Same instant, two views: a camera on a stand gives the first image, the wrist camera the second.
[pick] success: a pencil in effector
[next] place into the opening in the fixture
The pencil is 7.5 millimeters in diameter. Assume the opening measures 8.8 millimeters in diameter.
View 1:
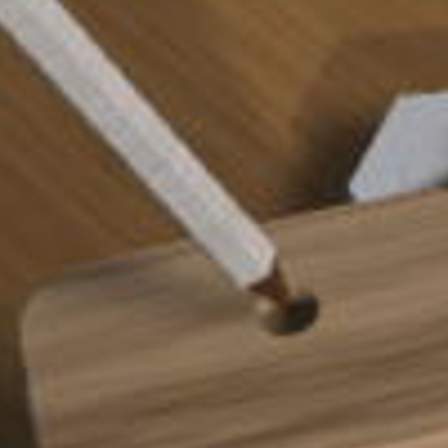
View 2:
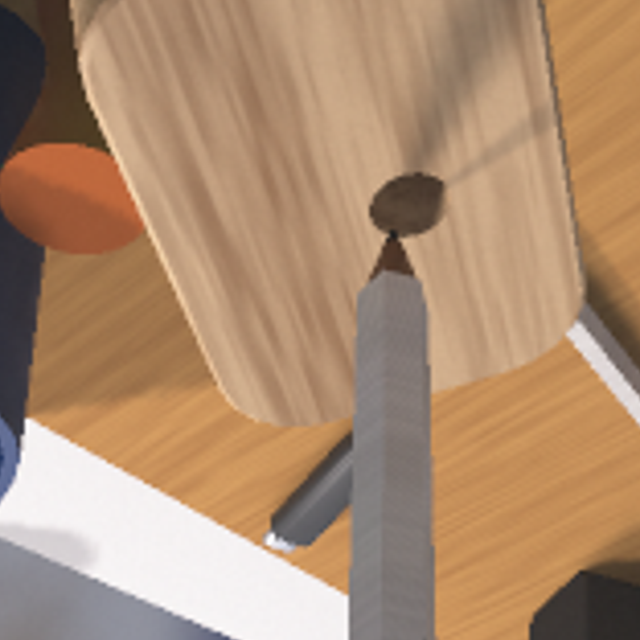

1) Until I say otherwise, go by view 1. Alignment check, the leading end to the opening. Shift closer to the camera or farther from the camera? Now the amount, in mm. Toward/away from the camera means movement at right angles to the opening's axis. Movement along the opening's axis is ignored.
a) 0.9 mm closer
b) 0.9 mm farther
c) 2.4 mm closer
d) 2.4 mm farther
d
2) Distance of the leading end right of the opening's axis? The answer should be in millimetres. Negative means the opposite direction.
+1.1
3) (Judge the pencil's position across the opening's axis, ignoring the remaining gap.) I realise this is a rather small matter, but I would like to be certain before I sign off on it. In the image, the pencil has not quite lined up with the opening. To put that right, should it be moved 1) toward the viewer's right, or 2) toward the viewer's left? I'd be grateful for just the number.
2
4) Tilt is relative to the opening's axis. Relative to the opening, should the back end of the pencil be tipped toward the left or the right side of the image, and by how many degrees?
Toward the right side, 19 degrees
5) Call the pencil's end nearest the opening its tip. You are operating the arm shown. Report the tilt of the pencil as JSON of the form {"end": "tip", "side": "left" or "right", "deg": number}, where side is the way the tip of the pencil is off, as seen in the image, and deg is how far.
{"end": "tip", "side": "right", "deg": 19}
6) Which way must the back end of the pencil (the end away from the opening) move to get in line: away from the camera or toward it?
Away from the camera
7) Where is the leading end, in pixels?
[296, 313]
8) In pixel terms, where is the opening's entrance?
[287, 310]
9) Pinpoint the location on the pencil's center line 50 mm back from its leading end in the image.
[126, 123]
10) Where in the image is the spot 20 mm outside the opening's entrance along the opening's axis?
[267, 209]
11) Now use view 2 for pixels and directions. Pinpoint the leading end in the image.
[393, 232]
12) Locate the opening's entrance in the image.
[409, 205]
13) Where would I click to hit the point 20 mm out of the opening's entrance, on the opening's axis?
[445, 351]
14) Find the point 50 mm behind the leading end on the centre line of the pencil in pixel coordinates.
[392, 517]
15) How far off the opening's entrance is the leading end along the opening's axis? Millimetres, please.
1.9 mm
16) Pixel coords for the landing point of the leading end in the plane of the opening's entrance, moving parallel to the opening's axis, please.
[389, 219]
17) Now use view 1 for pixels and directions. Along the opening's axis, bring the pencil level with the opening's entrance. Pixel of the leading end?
[297, 322]
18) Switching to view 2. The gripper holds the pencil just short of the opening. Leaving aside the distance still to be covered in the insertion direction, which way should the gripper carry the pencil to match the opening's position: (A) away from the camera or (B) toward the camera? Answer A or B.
B
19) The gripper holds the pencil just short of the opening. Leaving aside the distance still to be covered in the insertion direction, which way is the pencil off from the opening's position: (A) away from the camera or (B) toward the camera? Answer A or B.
A
